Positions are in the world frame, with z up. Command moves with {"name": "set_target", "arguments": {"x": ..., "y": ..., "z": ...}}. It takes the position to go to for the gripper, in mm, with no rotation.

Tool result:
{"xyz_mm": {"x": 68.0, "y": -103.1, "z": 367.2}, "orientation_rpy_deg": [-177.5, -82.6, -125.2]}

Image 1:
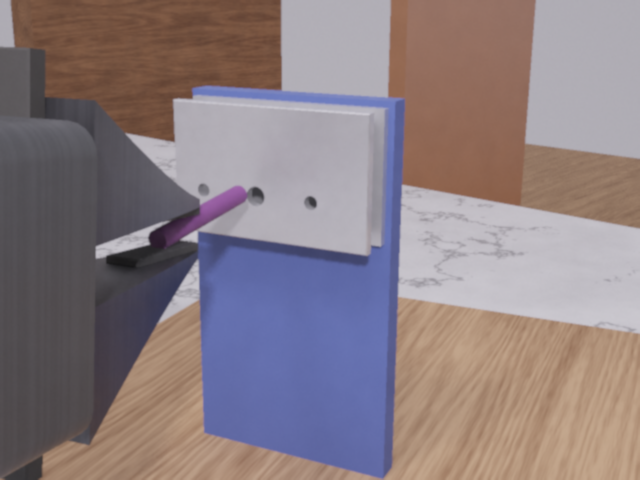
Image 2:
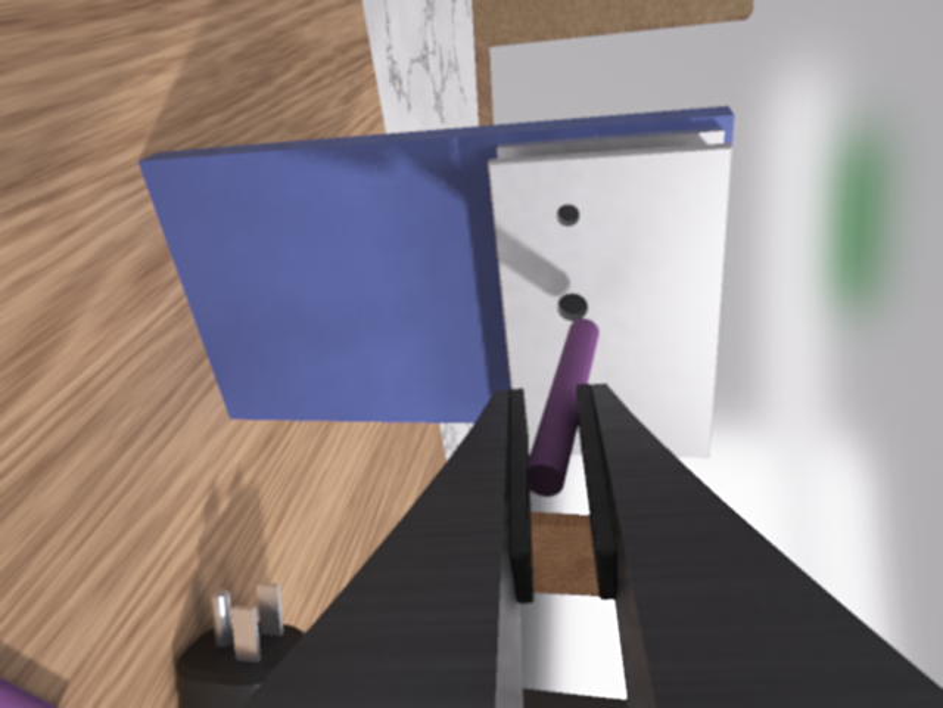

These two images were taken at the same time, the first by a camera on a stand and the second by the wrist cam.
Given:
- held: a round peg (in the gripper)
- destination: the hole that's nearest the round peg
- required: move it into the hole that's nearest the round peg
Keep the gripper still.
{"name": "set_target", "arguments": {"x": 68.0, "y": -103.1, "z": 367.2}}
